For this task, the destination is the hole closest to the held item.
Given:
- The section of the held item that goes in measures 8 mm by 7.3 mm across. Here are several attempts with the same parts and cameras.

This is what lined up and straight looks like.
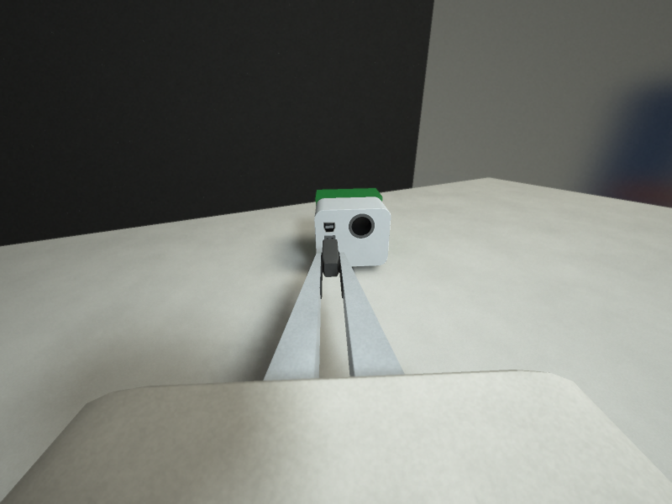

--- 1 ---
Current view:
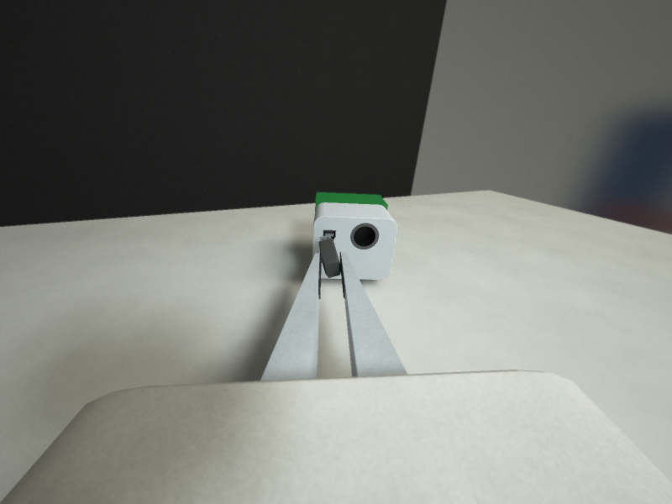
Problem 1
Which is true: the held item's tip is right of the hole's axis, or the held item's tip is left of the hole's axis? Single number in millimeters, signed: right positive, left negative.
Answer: -2.6

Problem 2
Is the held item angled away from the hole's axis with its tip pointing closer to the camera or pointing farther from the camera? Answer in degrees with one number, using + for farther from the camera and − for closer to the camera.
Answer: 0

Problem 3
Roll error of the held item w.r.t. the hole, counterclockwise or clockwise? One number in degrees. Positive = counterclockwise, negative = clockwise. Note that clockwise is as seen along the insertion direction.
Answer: 16
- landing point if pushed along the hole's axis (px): (325, 237)
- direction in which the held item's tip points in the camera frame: [-0.13, -0.44, 0.89]

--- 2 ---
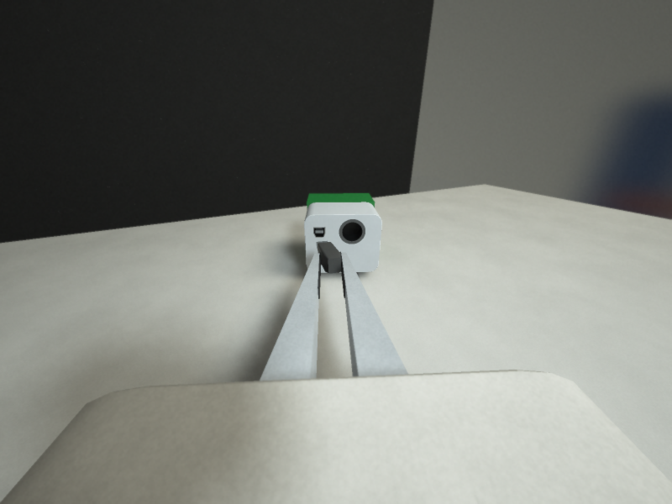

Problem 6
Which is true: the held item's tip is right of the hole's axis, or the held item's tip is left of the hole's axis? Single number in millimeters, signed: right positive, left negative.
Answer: 2.3

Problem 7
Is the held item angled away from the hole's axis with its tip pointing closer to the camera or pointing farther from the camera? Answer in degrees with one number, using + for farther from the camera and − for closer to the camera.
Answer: 10

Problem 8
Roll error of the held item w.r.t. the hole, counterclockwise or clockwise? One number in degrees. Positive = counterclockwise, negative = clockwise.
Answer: 1
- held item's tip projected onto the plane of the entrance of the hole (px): (322, 235)
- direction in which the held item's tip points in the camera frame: [-0.22, -0.28, 0.93]

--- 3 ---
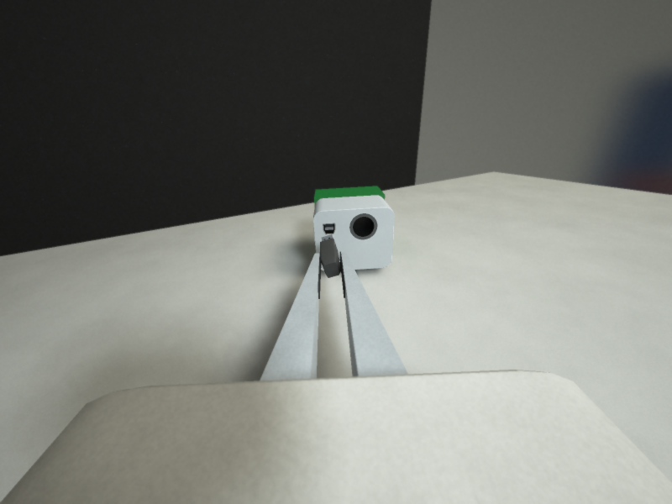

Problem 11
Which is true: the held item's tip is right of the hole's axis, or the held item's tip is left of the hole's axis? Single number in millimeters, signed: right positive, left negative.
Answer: -1.0

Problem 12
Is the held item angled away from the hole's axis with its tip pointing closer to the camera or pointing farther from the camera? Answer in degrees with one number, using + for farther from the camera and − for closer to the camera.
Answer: 0

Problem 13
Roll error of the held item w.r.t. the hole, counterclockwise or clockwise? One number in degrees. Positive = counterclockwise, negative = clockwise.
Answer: 14
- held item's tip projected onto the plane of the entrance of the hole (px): (328, 233)
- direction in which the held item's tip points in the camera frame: [-0.07, -0.44, 0.89]

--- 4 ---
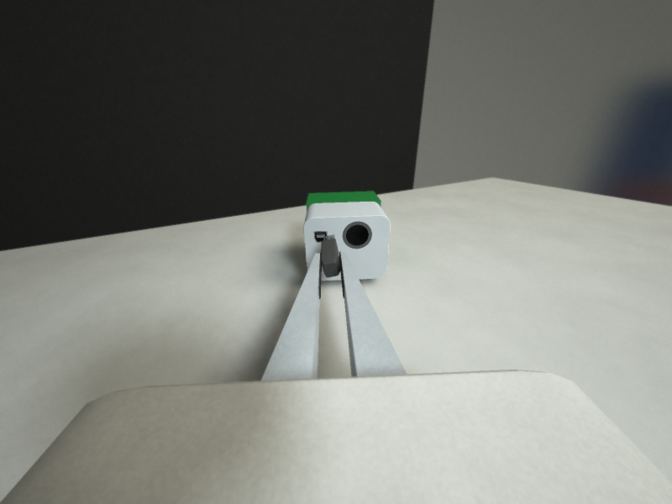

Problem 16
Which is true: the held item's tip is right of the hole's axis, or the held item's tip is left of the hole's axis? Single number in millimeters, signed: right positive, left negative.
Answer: 6.6

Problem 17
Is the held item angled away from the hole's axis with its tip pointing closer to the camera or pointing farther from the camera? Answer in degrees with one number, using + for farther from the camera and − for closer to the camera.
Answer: 0

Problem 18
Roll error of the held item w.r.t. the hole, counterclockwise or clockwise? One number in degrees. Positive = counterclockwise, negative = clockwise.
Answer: 10
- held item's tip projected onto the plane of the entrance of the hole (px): (329, 239)
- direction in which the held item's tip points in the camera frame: [-0.04, -0.45, 0.89]
